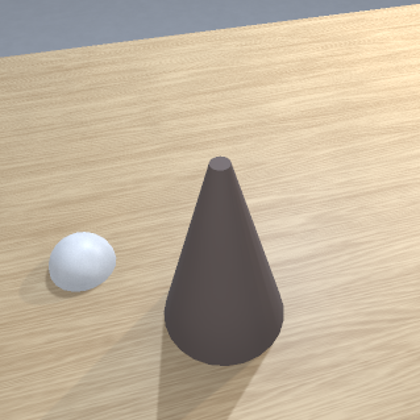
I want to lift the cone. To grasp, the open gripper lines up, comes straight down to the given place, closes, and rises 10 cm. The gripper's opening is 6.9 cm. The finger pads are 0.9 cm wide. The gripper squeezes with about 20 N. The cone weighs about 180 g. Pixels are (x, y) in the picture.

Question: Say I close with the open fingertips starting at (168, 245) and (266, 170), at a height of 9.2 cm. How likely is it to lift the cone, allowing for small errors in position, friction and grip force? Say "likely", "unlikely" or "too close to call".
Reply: likely
